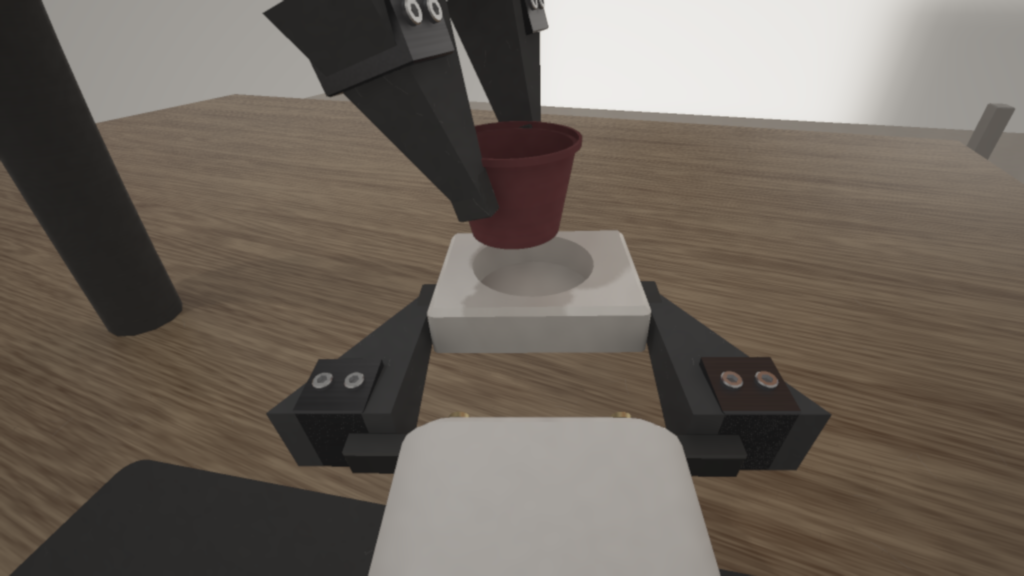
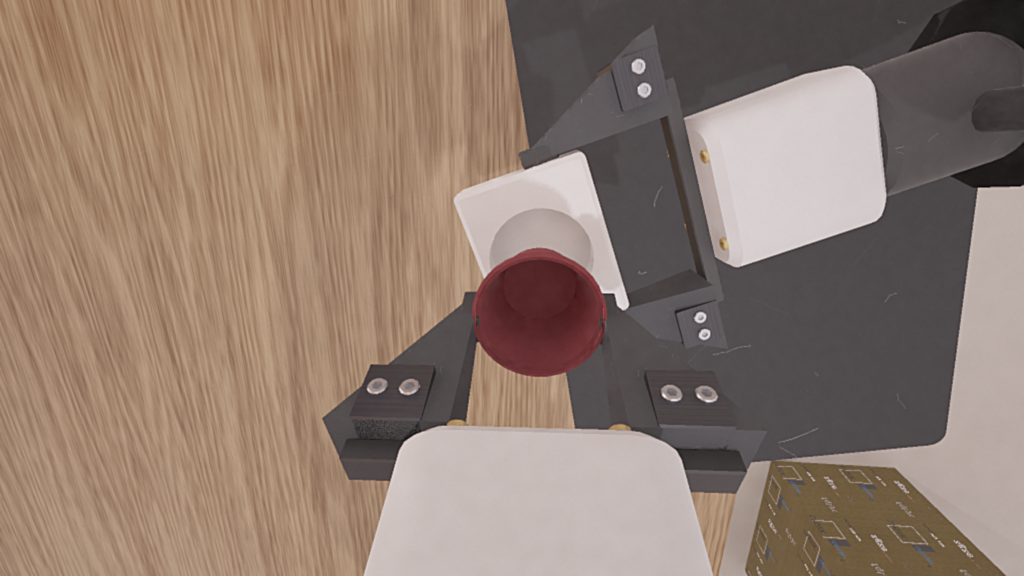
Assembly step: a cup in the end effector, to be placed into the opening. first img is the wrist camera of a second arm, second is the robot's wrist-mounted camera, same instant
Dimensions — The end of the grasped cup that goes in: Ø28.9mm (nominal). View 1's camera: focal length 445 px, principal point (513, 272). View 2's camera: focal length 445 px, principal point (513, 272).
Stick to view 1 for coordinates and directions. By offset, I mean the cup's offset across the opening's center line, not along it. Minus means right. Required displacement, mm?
-5.5 mm
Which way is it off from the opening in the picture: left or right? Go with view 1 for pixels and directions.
Left
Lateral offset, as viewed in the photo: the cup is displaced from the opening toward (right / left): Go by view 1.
Left
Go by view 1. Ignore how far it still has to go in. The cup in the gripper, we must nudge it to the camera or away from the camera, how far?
To the camera, 2.8 mm.
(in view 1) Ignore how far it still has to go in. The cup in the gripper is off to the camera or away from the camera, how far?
Away from the camera, 2.8 mm.
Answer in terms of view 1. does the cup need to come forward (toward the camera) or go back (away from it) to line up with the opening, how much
forward, 2.8 mm
